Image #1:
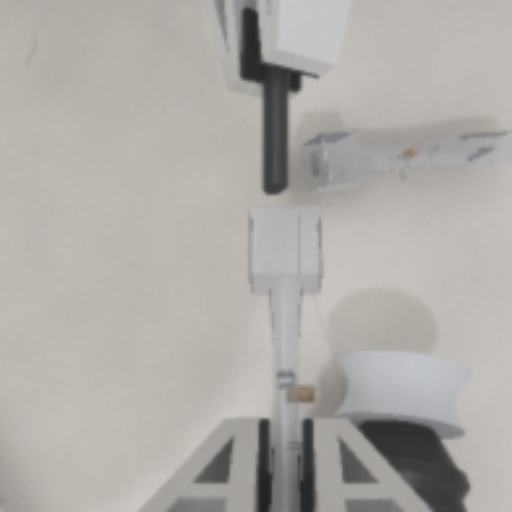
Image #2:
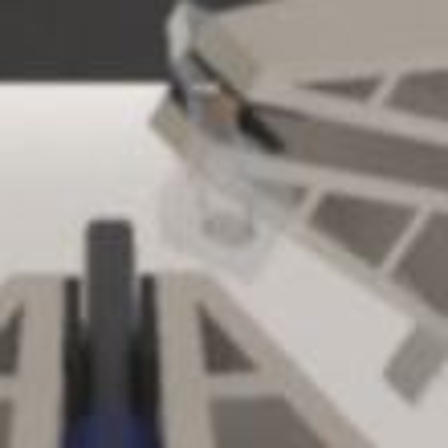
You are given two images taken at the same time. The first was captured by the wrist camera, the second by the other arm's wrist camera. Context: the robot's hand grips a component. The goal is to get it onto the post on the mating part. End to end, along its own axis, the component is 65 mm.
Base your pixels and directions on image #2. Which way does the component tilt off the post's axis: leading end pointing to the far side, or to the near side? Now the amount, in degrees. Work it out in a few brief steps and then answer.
Leading end at [229, 230]
50 mm back along its center line: [204, 61]
If it were straight, that would be at [204, 63]
The difference has a component of 1.6 px to the near side
At about 6.55 px/mm, that's 1.6 / 6.55 = 0.2 mm
Its rear end leans asin(0.2 / 50) = 0° that way
Answer: 0°
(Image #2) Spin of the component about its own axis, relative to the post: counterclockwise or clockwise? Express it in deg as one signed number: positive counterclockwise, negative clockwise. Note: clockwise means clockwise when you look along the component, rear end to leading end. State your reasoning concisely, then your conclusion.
Across its leading end, its midline runs from [181, 206] to [276, 253]
Matched to the post, that would run from [173, 231] to [284, 228]
So it's rolled about 30° counterclockwise
Answer: 30
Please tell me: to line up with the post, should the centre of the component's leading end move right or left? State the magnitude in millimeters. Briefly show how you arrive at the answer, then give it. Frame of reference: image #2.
Leading end at [229, 230], post at [109, 229]
Gap along the axis ≈ 10.0 mm
Pushed straight on, it lands at [235, 272]
Its miss has a component of 122.4 px right
Scale that way ≈ 9.23 px/mm
Offset = 122.4 / 9.23 = 13.3 mm
Answer: left, 13.3 mm
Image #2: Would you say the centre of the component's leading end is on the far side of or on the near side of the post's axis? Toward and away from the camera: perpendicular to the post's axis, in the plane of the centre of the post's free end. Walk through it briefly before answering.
Image #2: leading end at [229, 230], post at [109, 229]
Image #1: leading end at [285, 218], post at [274, 191]
Let g be the gap along the axis, d the offset away from image #2's camera, and s the offset to the right in image #2
s ≈ 13.3 mm
In image #2 it looks -0.3 mm out along the axis: 0.47 g - 0.88 d + 0.07 s = -0.3
In image #1 it looks 4.2 mm out along the axis: 0.94 g - 0.19 d - 0.29 s = 4.2
Solving: g = 9.9 mm, d = 6.7 mm
Answer: far side
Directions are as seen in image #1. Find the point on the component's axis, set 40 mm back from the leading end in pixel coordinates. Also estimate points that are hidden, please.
[285, 472]
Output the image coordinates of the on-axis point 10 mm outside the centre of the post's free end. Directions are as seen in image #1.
[274, 246]
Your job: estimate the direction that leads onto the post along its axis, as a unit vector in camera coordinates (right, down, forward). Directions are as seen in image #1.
[0.01, -0.94, 0.33]
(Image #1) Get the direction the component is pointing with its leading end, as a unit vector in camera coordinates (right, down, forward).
[0.01, -0.94, 0.33]
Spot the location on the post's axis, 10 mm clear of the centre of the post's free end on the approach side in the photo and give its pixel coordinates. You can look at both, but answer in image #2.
[108, 188]
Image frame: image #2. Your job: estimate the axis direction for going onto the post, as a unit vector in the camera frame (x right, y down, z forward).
[-0.01, 0.32, -0.95]
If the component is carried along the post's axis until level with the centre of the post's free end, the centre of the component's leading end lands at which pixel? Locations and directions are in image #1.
[285, 159]
